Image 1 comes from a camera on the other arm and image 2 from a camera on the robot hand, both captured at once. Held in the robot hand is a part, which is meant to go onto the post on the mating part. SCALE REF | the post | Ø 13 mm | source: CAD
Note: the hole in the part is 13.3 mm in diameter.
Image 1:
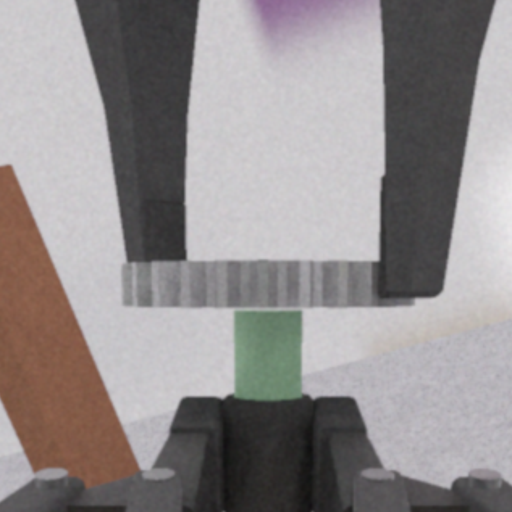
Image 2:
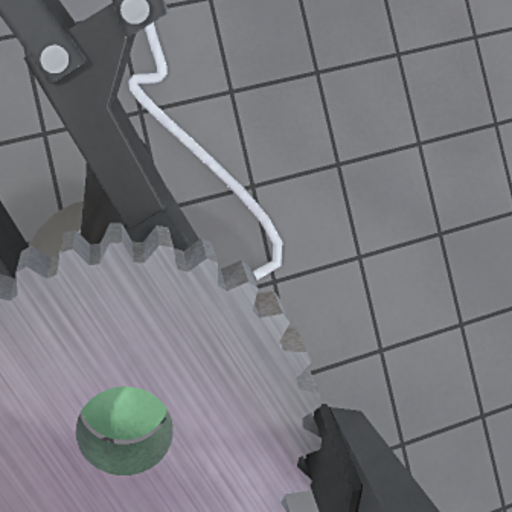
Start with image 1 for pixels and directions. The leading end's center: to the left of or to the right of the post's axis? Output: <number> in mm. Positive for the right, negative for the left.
0.1
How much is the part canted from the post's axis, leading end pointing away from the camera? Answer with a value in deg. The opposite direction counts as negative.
0
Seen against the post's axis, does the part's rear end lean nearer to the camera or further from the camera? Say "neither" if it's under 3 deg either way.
neither
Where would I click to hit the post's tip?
(268, 310)
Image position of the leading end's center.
(268, 305)
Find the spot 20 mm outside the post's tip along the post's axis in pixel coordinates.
(268, 200)
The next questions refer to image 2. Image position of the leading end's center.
(123, 402)
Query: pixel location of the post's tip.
(124, 399)
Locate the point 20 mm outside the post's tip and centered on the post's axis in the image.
(126, 484)
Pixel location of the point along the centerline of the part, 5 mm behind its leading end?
(124, 421)
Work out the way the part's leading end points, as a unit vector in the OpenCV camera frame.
[-0.02, -0.18, 0.98]
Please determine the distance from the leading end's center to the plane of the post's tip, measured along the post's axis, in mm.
0.9 mm
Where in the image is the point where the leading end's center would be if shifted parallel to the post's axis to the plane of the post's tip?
(123, 399)
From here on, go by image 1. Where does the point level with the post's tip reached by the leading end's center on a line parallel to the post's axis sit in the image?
(268, 310)
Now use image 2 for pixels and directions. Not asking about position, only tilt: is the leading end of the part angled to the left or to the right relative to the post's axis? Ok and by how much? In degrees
0 deg
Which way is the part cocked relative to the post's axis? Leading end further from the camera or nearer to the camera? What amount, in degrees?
0 deg
